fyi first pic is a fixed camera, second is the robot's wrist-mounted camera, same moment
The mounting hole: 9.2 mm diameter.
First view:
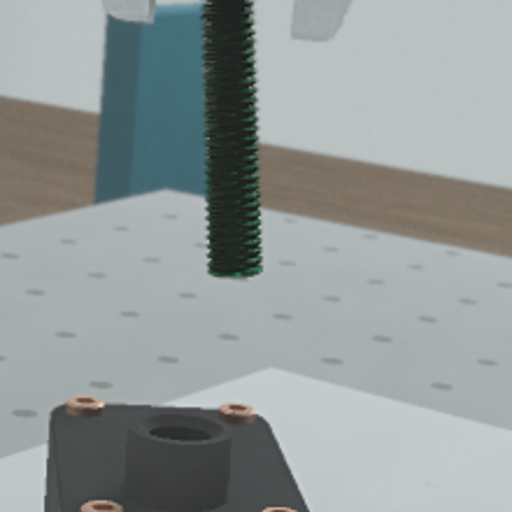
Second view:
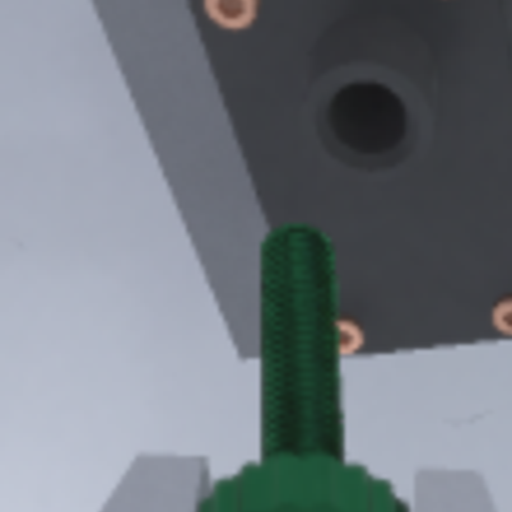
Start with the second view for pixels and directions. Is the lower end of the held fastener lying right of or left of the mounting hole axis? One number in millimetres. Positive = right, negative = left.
-5.6
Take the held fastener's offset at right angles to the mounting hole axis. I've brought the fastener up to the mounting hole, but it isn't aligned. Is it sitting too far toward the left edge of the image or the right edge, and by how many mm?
The left edge, 5.6 mm
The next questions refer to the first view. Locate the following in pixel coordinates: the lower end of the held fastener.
(235, 272)
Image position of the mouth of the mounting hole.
(181, 427)
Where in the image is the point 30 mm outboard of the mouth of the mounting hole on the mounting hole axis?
(198, 219)
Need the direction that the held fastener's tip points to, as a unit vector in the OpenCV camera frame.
[0.02, 0.96, 0.29]
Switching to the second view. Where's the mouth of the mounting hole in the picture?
(367, 125)
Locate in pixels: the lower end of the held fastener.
(297, 252)
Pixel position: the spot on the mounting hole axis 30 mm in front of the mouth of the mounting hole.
(346, 298)
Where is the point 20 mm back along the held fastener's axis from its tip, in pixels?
(301, 386)
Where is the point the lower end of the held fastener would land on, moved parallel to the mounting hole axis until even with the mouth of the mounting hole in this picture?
(317, 123)
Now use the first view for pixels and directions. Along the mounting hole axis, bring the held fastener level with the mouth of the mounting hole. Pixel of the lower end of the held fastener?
(220, 431)
